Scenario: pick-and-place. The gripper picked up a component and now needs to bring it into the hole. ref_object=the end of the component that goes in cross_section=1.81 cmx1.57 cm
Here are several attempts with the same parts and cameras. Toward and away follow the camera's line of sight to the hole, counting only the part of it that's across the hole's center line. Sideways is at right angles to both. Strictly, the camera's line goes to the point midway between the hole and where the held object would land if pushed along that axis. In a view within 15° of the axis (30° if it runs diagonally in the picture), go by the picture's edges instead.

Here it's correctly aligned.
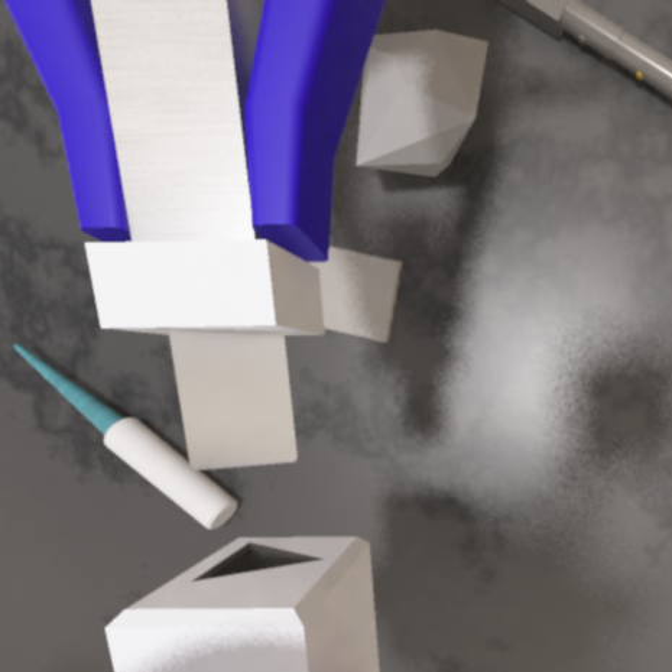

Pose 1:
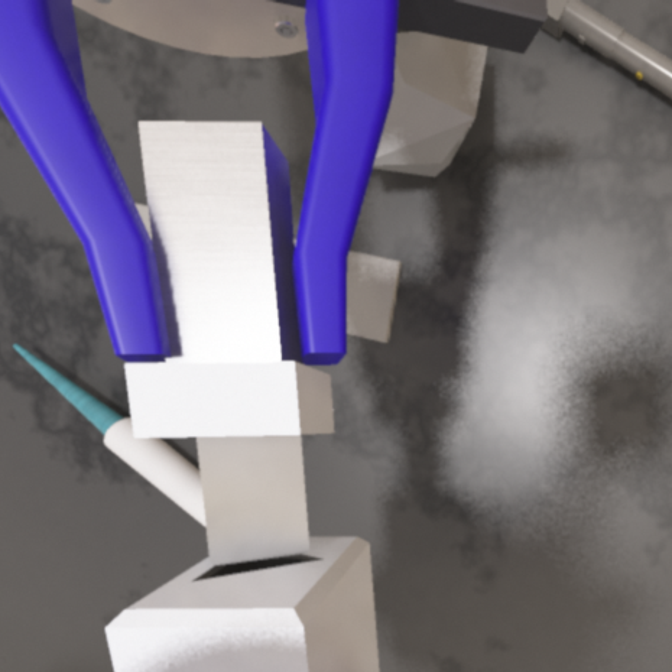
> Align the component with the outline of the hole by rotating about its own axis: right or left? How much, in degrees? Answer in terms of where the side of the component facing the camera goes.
left, 4°
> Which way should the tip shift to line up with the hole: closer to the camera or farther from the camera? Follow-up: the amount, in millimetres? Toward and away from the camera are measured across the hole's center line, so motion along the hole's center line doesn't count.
closer, 0.5 mm
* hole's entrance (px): (256, 559)
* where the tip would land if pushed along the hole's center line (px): (258, 558)
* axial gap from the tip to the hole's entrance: 1.0 mm

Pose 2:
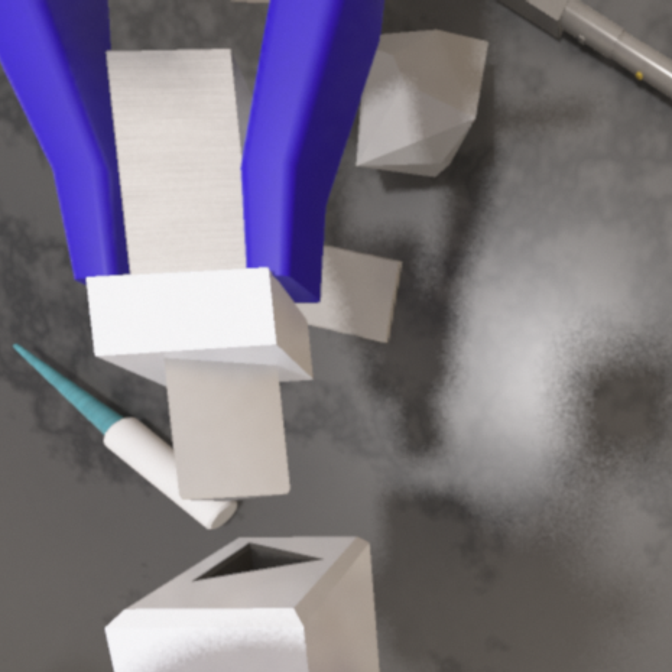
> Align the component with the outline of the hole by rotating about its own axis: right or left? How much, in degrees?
left, 7°
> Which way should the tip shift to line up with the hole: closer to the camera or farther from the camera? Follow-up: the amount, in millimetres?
farther, 5.1 mm
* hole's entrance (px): (256, 559)
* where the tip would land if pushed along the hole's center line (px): (242, 569)
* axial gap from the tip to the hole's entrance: 14.1 mm
